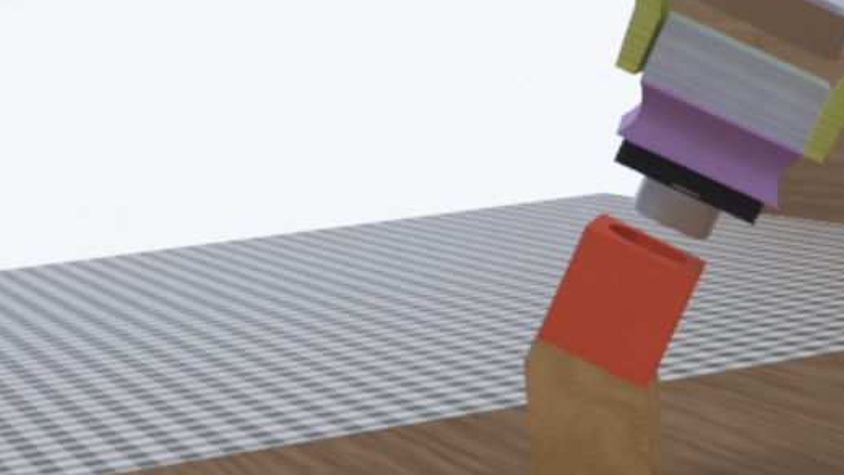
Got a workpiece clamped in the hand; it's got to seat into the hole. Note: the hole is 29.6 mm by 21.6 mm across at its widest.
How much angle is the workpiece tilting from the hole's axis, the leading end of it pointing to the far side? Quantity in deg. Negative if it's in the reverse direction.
0
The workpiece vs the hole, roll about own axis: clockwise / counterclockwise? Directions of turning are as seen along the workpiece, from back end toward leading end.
Counterclockwise
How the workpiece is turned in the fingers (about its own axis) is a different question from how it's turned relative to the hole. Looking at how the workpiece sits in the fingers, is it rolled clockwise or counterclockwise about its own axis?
Counterclockwise
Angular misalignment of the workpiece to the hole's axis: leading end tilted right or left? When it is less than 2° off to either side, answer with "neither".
neither
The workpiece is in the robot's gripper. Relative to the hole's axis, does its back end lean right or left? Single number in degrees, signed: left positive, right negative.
0
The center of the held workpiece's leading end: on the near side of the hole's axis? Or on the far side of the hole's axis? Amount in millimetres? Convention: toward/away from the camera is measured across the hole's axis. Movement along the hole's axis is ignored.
Unclear from this view: probably between 12 mm to the near side and 1 mm to the far side. A closer look or another angle would help.
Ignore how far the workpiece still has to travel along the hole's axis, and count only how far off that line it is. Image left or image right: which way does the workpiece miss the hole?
Image right
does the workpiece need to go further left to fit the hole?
yes
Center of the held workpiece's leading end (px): (669, 221)
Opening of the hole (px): (647, 243)
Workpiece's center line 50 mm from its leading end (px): (732, 86)
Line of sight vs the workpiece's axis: 80°
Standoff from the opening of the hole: 11 mm
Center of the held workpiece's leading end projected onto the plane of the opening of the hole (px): (655, 250)
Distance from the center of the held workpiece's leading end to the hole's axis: 7 mm
